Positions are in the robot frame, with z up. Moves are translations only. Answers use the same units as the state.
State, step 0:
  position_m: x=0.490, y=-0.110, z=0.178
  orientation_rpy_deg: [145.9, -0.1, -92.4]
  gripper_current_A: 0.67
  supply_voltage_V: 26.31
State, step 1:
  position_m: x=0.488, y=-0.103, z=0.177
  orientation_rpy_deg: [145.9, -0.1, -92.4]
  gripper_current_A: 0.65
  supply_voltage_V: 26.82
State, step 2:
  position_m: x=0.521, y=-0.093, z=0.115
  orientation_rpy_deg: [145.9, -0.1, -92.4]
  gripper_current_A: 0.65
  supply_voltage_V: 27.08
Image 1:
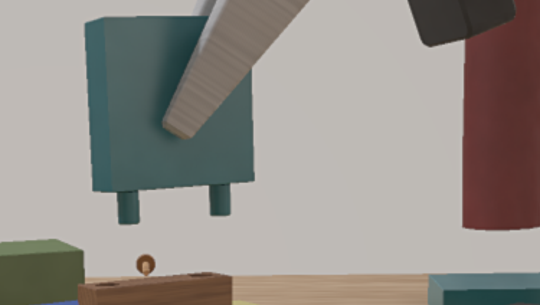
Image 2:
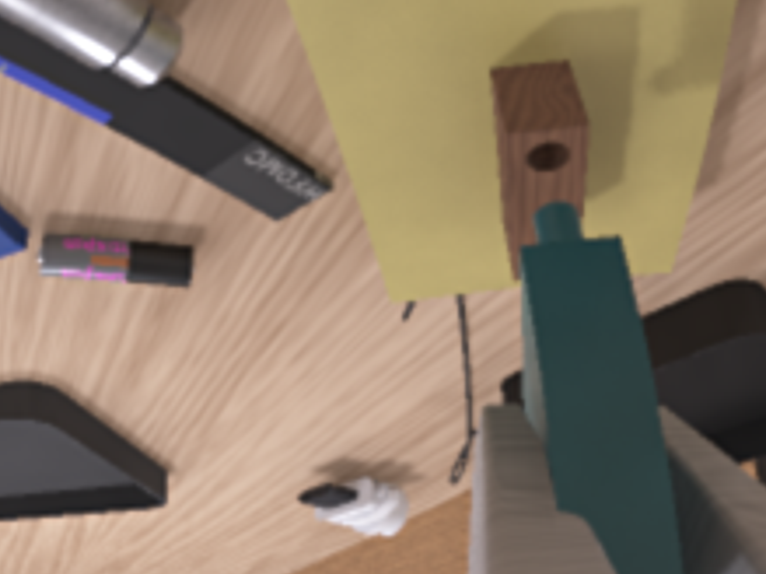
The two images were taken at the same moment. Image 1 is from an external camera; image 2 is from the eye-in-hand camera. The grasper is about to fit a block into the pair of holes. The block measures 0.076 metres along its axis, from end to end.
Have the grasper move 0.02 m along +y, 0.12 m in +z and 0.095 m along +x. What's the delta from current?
x=0.095, y=0.020, z=0.120
